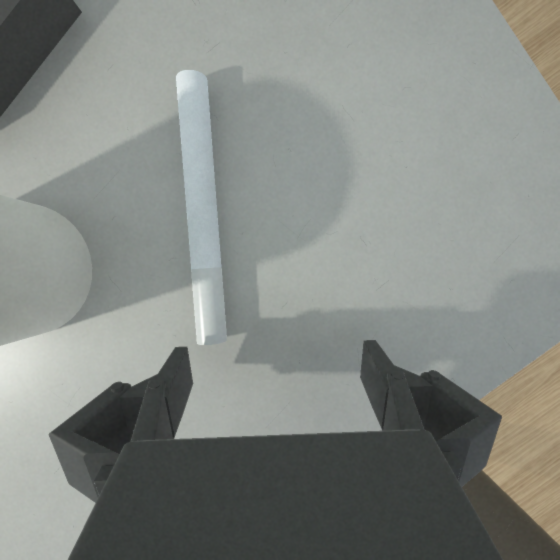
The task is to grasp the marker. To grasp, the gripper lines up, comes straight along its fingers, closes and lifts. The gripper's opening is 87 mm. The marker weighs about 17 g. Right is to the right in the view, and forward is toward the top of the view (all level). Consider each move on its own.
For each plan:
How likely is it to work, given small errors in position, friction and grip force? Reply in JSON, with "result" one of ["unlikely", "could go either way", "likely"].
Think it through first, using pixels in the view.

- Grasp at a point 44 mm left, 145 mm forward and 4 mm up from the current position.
Open fingertips: [91, 64] and [275, 61]
Their height above the table: 25 mm
Way in: clear.
Between the pads: nothing. They close 6 mm short of it.
Answer: {"result": "unlikely"}

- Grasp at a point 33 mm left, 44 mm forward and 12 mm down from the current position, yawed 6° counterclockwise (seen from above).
Open fingertips: [134, 287] and [294, 264]
Their height above the table: 9 mm
Way in: clear.
The fingers overlap it by 12 mm from their tips.
Width at the pads: 15 mm
Once gripped, the pads press on it head-on.
Weight: about 17 g
Center of mass: [202, 213]
The pads can hold that.
Answer: {"result": "likely"}

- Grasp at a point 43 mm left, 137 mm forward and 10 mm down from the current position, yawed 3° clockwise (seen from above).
Open fingertips: [108, 94] and [276, 99]
Their height above the table: 11 mm
Way in: clear.
The fingers overlap it by 9 mm from their tips.
Width at the pads: 16 mm
Once gripped, the pads press on it about 10° from head-on.
Weight: about 17 g
Center of mass: [202, 213]
The pads can hold that.
Answer: {"result": "likely"}
